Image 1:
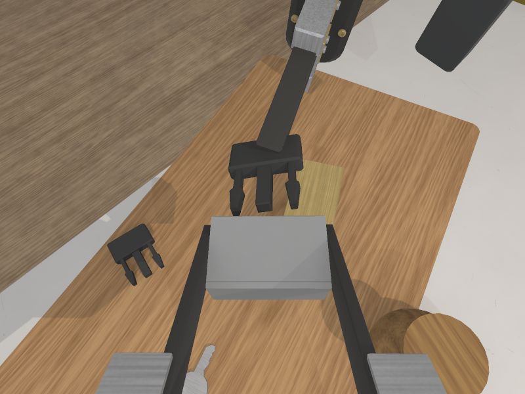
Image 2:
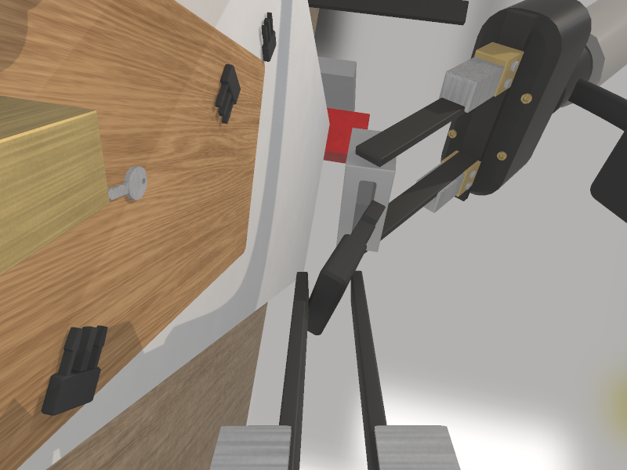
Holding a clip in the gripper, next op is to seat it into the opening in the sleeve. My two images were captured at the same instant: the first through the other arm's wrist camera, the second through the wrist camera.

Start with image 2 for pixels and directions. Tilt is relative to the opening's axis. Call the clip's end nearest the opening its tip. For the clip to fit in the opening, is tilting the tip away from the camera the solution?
No
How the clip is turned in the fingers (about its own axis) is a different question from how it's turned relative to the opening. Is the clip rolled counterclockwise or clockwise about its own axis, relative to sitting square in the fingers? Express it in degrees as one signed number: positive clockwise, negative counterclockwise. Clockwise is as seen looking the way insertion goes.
17
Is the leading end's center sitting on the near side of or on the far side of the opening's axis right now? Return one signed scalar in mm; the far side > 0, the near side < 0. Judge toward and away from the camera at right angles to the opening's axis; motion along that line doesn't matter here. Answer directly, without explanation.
1.8
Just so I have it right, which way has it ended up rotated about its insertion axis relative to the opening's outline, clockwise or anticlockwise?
Clockwise
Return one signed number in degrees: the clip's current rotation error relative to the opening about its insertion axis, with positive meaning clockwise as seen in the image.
11
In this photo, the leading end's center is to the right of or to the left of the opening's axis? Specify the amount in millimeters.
right, 2.3 mm
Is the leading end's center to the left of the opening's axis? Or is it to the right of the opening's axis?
right
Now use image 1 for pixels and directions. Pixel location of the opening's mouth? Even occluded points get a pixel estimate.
(268,225)
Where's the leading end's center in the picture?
(263,208)
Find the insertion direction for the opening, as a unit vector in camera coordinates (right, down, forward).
[-0.01, 0.88, -0.48]
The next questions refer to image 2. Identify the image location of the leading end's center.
(367,227)
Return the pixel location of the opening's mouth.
(362,212)
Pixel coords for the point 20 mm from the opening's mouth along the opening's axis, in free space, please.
(358,248)
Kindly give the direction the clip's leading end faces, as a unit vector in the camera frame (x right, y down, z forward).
[0.45, -0.59, 0.67]
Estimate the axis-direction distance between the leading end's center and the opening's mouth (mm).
6.5 mm
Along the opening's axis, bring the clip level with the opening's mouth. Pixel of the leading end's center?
(368,216)
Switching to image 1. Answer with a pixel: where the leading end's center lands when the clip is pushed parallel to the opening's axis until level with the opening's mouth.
(263,222)
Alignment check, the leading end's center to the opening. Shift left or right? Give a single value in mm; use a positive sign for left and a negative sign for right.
-1.7
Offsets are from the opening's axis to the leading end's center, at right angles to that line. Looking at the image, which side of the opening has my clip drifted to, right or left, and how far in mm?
Left, 1.7 mm
